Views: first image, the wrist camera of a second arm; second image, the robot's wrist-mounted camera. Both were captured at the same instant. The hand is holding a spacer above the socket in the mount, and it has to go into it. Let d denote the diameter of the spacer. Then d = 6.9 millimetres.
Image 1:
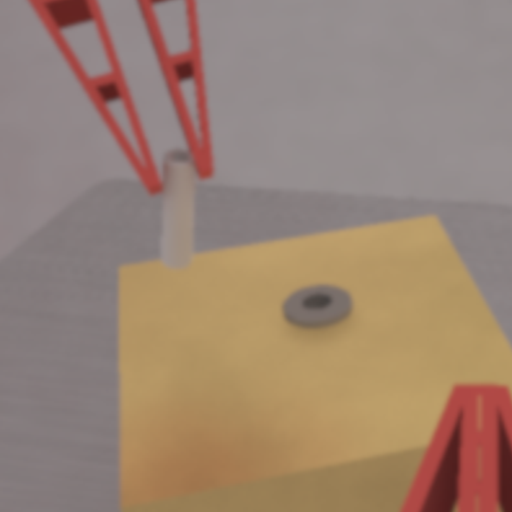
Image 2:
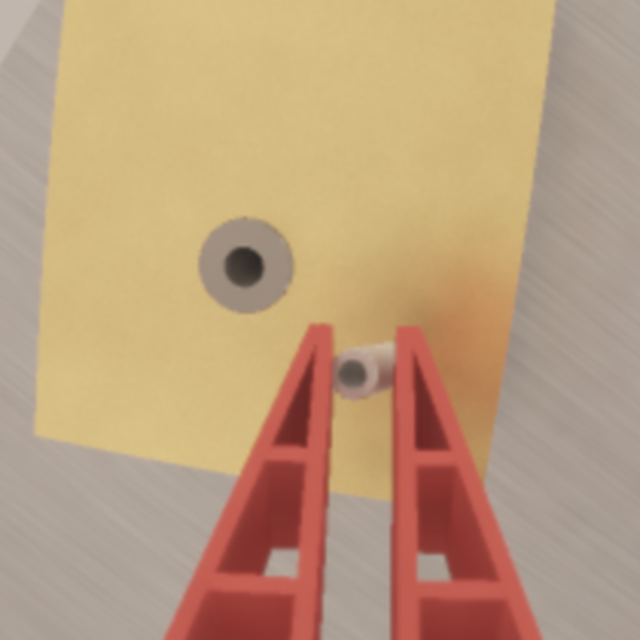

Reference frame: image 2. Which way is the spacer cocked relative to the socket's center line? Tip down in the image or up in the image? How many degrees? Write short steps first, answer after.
Tip at (405, 362)
20 mm back along its center line: (370, 370)
If it were straight, that would be at (393, 398)
The difference has a component of 25.6 px up in the image
At about 6.82 px/mm, that's 25.6 / 6.82 = 3.8 mm
Its rear end leans asin(3.8 / 20) = 11° that way, so its tip points down in the image
Final answer: 11° down

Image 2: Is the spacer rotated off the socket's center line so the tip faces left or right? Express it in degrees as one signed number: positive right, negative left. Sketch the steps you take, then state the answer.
Tip at (405, 362)
20 mm back along its center line: (370, 370)
If it were straight, that would be at (393, 398)
The difference has a component of 24.3 px left
At about 7.07 px/mm, that's 24.3 / 7.07 = 3.4 mm
Its rear end leans asin(3.4 / 20) = 10° that way, so its tip points right
Final answer: +10

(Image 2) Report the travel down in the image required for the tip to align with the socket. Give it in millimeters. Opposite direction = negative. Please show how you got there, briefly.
Tip at (405, 362), socket at (243, 267)
Gap along the axis ≈ 12.5 mm
Pushed straight in, it lands at (412, 343)
Its miss has a component of 71.8 px down in the image
Scale that way ≈ 5.69 px/mm
Offset = 71.8 / 5.69 = 12.6 mm
Final answer: -12.6
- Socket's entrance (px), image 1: (317, 301)
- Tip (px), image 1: (176, 260)
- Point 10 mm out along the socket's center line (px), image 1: (312, 265)
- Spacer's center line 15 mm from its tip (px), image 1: (178, 207)
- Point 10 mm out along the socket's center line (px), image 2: (229, 276)
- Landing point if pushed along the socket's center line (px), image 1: (186, 305)

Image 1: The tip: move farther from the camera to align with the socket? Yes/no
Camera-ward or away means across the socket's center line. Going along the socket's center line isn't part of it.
No

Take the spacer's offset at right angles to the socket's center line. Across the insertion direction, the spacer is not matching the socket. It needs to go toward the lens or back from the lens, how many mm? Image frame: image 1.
Toward the lens, 8.6 mm.

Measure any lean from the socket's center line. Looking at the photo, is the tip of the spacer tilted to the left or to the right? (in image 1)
To the left.
